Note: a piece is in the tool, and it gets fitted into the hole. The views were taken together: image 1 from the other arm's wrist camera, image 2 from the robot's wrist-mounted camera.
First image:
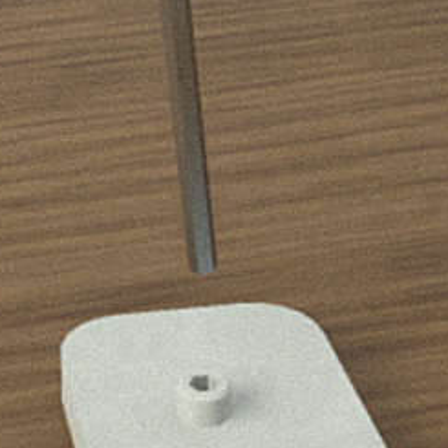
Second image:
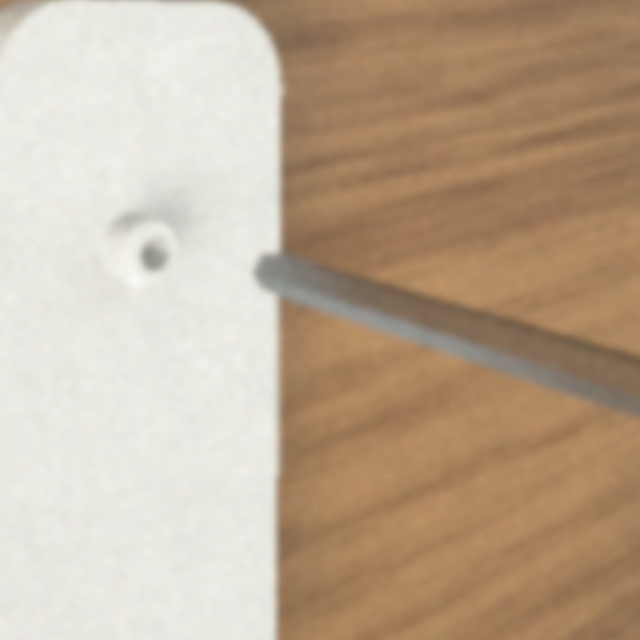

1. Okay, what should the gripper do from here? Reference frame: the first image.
Tilt the piece's tail end 6 deg to the right, pivoting on its tip. Shift the piece 0.001 m toward the viewer. Then slide it straight in.
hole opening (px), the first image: [203, 383]
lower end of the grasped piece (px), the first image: [203, 268]
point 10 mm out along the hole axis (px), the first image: [205, 307]
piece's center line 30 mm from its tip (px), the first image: [176, 21]
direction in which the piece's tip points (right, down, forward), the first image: [0.14, 0.89, 0.42]
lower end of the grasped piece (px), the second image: [267, 270]
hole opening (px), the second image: [155, 253]
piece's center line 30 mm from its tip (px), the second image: [589, 370]
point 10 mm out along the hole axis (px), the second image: [230, 274]
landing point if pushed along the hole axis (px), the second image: [155, 241]
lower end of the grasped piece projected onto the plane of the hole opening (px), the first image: [201, 378]
